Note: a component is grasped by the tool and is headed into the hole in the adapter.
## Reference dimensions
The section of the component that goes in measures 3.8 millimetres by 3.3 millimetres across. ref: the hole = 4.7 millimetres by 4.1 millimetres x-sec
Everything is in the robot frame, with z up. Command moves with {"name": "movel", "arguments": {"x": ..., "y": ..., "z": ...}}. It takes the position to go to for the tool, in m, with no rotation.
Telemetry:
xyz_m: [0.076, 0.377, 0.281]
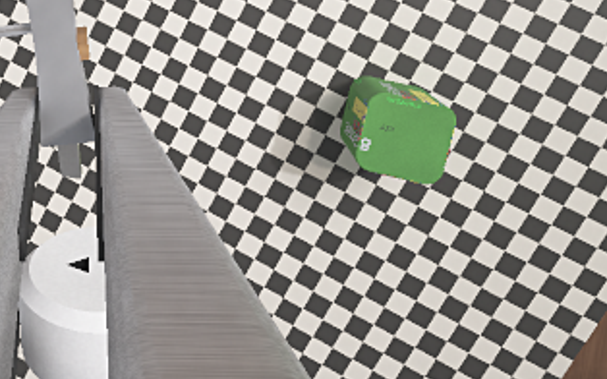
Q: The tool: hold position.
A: {"name": "movel", "arguments": {"x": 0.076, "y": 0.377, "z": 0.281}}
